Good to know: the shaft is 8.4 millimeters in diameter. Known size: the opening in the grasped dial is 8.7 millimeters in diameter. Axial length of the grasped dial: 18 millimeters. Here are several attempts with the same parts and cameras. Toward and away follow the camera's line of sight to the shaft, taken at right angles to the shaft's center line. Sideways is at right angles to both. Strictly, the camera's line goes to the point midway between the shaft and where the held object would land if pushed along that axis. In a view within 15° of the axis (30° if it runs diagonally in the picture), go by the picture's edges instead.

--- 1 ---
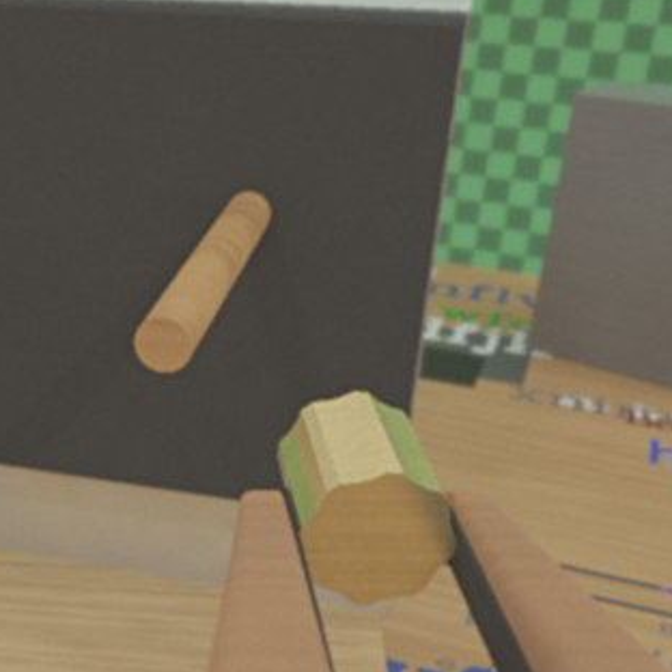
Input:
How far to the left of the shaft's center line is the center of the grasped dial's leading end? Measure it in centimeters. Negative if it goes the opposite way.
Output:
-2.65
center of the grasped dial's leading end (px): [346, 453]
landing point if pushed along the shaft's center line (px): [371, 347]
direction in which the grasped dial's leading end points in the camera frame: [-0.01, -0.47, 0.88]

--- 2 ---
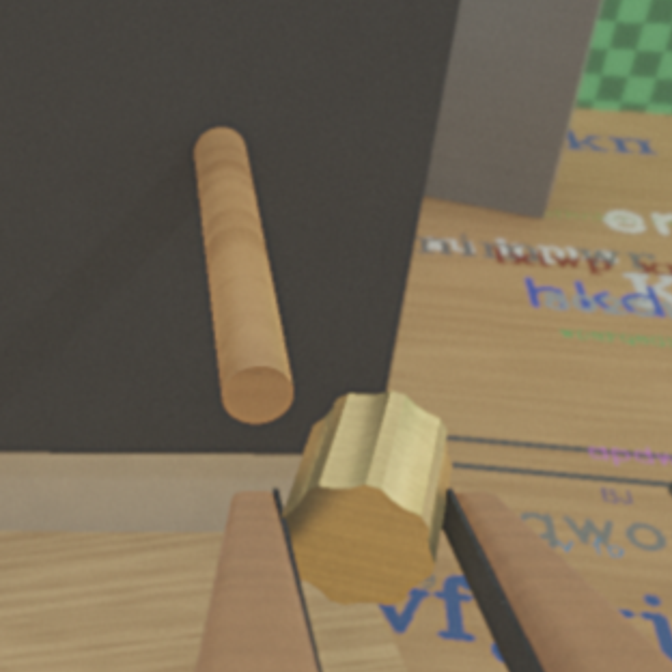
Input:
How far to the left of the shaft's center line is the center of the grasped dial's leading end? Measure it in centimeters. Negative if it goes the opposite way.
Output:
-1.23
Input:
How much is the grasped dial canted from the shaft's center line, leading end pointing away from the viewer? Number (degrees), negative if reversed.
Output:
9
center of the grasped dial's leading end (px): [380, 449]
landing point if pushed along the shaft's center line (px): [365, 394]
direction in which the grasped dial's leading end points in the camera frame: [0.32, -0.54, 0.78]

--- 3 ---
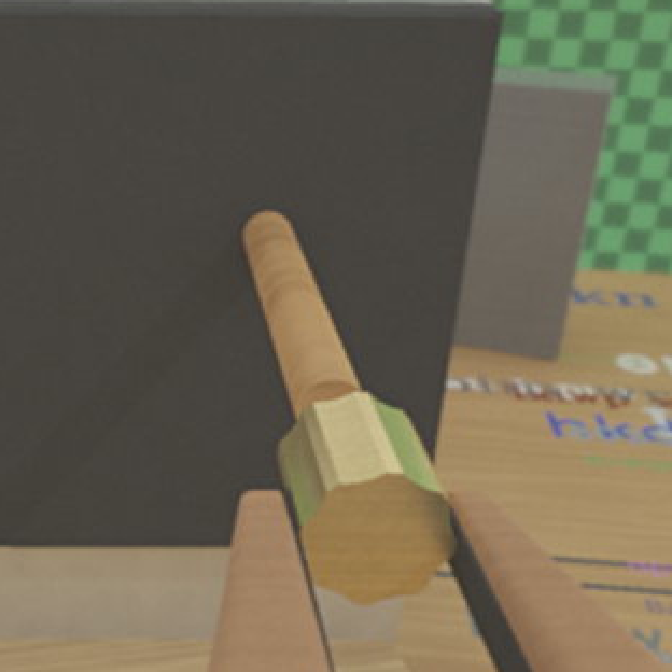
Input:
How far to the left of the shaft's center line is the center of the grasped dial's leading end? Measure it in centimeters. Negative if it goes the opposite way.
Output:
0.00
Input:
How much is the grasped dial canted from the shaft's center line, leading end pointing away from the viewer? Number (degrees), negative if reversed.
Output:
0
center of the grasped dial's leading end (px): [346, 453]
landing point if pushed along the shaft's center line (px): [331, 411]
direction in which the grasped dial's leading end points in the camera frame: [-0.01, -0.47, 0.88]
